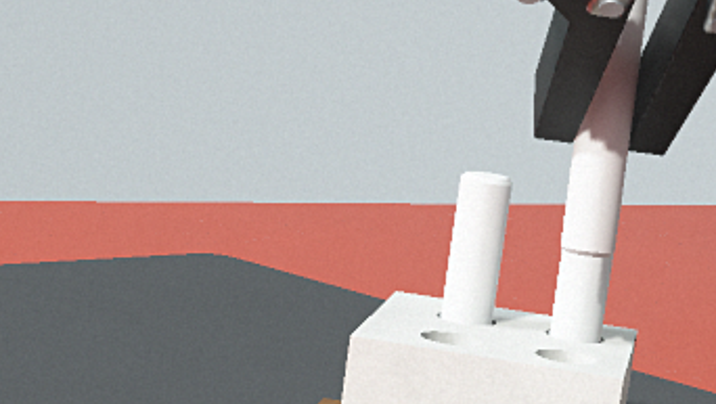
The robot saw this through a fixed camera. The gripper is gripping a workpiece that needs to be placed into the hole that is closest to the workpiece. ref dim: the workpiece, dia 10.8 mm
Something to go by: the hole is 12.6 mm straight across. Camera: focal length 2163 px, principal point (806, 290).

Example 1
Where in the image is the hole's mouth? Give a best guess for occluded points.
(566, 356)

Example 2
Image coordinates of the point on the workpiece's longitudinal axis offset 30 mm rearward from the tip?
(606, 105)

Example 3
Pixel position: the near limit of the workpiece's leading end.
(586, 256)

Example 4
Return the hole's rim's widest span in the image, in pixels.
63 px

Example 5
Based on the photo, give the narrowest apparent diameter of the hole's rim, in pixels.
12 px

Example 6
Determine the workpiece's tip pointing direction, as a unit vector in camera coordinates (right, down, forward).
[-0.14, 0.99, 0.09]

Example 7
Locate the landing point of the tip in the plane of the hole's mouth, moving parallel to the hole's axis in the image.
(571, 358)

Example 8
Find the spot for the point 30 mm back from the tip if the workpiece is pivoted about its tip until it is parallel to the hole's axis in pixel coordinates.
(609, 106)

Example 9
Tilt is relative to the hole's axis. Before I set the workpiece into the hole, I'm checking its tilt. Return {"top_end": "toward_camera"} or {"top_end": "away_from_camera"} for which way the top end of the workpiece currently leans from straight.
{"top_end": "away_from_camera"}

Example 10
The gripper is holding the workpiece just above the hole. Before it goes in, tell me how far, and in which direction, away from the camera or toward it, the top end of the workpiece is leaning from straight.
4 degrees, away from the camera

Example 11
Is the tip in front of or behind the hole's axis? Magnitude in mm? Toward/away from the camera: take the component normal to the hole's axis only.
in front, 1 mm

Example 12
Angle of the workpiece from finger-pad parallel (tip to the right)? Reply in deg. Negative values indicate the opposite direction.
0
